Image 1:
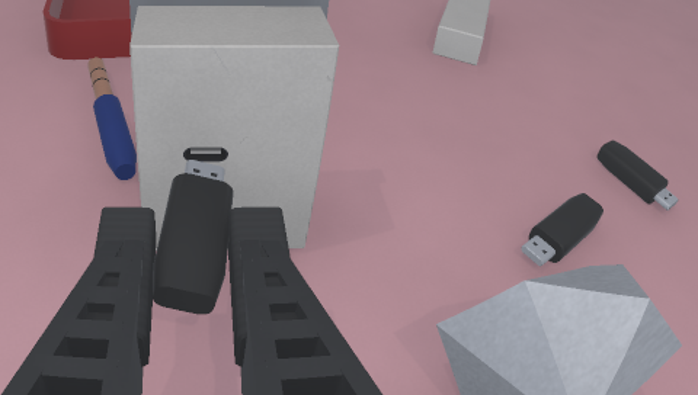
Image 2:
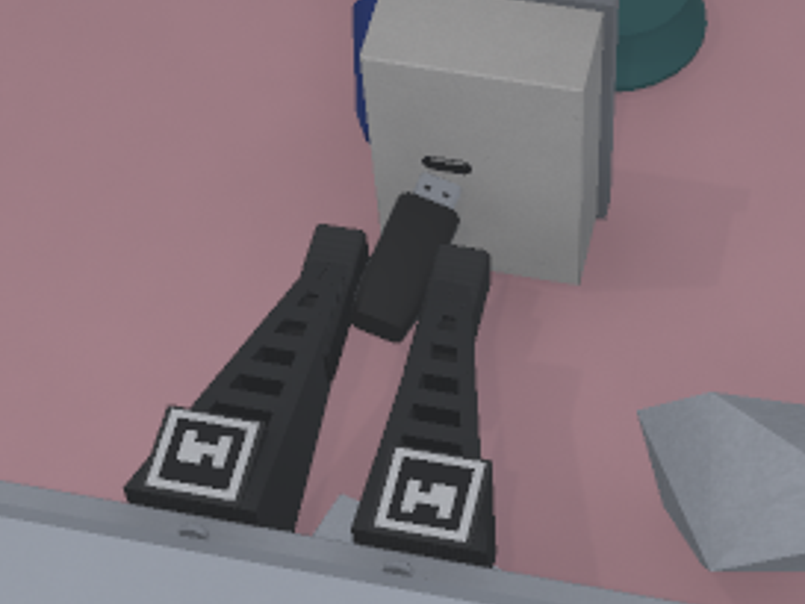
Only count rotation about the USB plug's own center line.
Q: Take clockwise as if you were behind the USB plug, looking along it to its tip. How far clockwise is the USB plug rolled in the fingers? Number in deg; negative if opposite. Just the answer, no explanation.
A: +12
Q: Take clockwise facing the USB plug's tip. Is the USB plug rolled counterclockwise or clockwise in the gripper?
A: counterclockwise
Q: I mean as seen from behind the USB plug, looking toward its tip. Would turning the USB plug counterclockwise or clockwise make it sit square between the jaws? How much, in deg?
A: counterclockwise, 12 degrees
